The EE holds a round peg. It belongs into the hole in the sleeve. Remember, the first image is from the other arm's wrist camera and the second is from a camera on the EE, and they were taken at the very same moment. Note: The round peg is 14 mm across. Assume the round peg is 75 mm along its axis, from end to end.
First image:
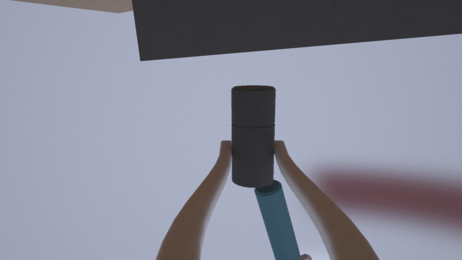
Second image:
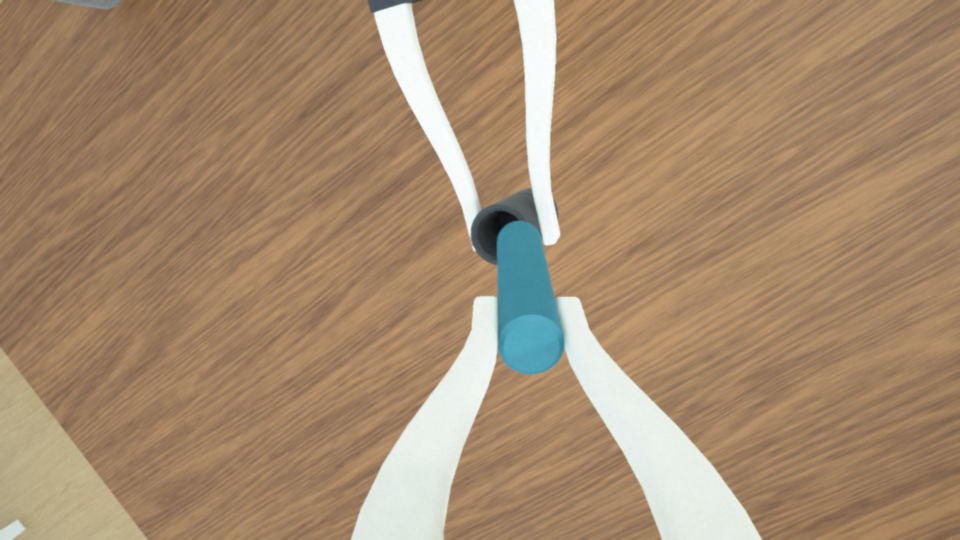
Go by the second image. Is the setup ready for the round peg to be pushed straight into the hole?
No. Tilt the round peg's rear end 17° to the left and 5° toward the top of the picture, pivoting on its tip. Shift the round peg 8 mm to the left. Then push it straight in.
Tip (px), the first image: (267, 185)
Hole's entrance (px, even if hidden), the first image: (252, 179)
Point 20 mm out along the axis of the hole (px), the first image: (252, 216)
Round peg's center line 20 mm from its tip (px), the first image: (276, 217)
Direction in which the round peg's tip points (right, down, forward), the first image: [-0.28, -0.89, -0.35]
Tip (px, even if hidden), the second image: (519, 241)
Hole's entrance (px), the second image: (499, 235)
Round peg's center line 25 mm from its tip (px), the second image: (522, 267)
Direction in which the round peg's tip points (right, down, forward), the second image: [0.02, -0.34, 0.94]
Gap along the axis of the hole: 4 mm
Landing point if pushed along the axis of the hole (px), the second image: (522, 238)
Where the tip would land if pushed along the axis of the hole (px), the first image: (267, 177)
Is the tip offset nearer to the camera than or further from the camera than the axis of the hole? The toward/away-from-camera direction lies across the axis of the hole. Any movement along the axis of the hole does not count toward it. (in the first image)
Further
